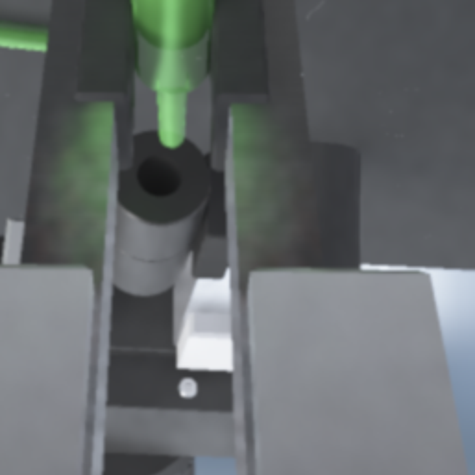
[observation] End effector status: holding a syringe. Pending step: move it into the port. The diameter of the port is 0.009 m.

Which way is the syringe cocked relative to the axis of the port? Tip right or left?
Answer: right

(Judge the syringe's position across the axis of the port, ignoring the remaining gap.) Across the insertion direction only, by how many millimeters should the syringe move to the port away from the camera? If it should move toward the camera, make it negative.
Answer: +1.4 mm

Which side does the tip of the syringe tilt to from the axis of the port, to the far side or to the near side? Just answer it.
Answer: near side

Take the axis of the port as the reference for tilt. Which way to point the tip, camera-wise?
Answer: Away from the camera.

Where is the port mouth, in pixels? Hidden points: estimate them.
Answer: (159, 175)

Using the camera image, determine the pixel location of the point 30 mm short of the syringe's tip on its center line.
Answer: (172, 25)

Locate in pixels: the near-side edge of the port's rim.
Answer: (155, 196)

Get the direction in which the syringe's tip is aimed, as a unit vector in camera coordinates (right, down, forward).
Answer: [0.01, 0.66, 0.75]

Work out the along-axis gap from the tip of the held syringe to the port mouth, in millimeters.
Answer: 19.0 mm

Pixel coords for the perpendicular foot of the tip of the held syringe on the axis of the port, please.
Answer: (169, 129)

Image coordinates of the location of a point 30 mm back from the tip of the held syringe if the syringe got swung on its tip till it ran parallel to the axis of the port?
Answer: (192, 43)

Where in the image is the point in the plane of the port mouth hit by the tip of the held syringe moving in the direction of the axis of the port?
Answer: (161, 183)
